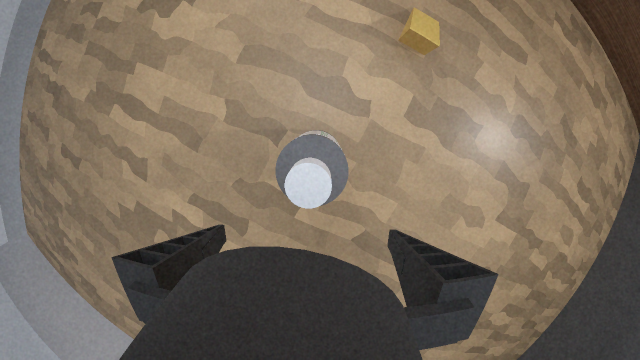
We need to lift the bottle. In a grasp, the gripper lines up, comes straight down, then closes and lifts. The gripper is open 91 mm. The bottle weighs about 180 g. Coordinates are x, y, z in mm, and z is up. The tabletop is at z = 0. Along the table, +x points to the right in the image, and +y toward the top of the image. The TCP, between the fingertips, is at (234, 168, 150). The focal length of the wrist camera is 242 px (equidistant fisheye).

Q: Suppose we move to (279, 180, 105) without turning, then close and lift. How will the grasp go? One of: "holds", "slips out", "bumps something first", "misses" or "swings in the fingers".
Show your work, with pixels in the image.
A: Open fingertips: (309, 190) and (432, 191)
Their height above the table: 105 mm
Way in: a finger hits the bottle at (306, 193).
Answer: bumps something first
